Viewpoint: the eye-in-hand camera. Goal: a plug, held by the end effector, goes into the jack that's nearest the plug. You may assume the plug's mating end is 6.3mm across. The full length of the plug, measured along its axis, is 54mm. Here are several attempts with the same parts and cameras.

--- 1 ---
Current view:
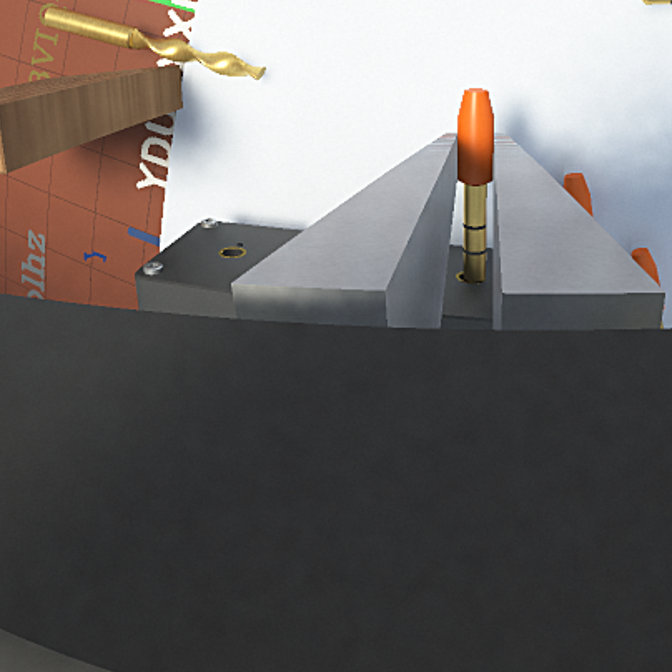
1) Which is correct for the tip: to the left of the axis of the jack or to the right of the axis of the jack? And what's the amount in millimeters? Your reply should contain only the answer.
right, 1.2 mm

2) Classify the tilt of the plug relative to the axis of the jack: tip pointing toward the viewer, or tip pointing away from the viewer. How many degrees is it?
away, 3°

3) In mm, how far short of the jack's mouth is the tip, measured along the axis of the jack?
0.4 mm

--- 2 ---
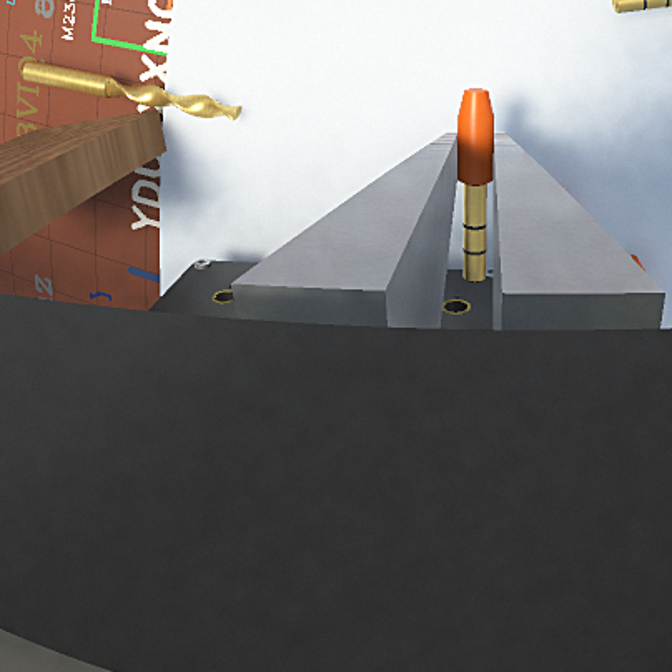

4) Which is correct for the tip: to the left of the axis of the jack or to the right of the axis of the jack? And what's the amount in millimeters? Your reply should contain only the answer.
right, 5.4 mm

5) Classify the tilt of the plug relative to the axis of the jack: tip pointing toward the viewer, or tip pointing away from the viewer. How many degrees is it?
0°

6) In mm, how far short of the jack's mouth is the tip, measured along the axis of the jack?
9.6 mm

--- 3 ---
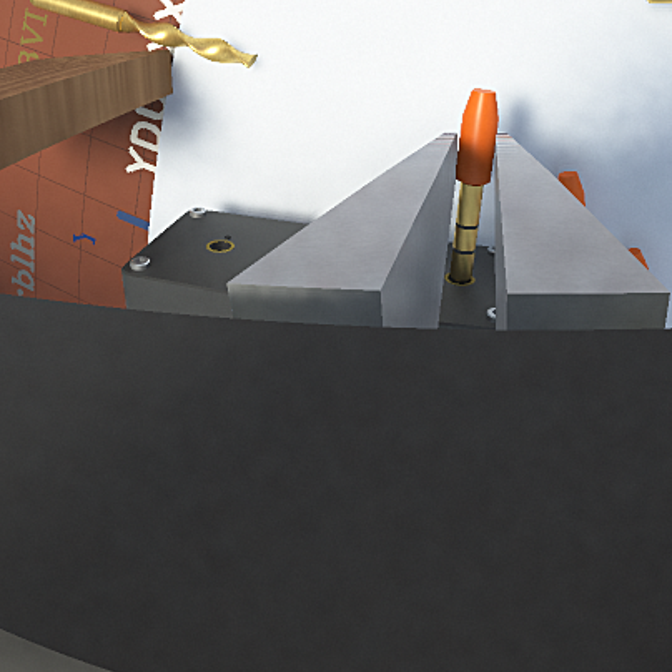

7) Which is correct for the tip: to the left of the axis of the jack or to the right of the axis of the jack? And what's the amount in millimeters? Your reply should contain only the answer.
right, 0.2 mm

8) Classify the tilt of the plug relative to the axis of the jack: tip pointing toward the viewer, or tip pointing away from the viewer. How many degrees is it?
0°

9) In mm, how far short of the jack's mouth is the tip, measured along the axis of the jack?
0.2 mm

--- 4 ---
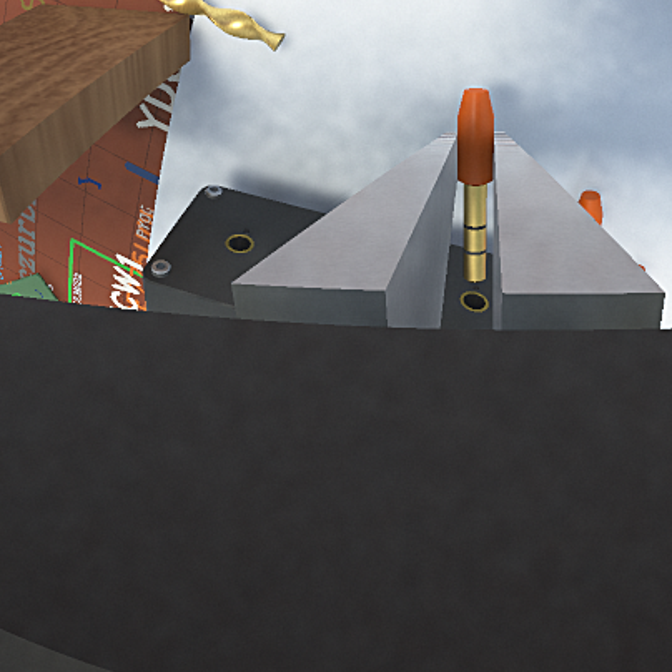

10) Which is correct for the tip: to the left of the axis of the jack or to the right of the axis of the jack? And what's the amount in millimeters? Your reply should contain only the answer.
left, 2.0 mm

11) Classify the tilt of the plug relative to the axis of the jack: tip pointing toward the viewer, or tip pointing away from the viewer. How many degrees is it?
toward, 11°

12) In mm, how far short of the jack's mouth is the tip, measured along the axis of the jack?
9.5 mm
